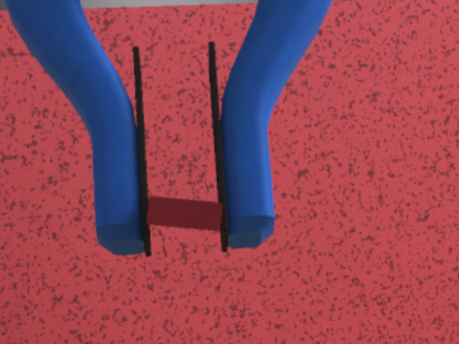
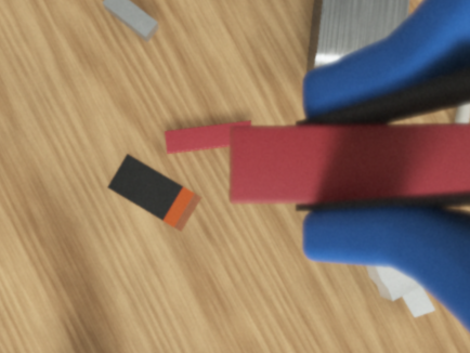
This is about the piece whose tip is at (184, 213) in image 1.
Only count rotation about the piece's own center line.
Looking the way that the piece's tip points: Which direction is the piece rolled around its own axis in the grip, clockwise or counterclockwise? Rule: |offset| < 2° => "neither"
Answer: Counterclockwise
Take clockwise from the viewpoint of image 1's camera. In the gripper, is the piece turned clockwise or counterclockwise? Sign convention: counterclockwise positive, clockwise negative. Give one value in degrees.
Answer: -8.8
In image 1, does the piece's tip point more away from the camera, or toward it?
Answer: Toward
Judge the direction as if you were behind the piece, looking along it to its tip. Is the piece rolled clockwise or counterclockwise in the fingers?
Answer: Counterclockwise
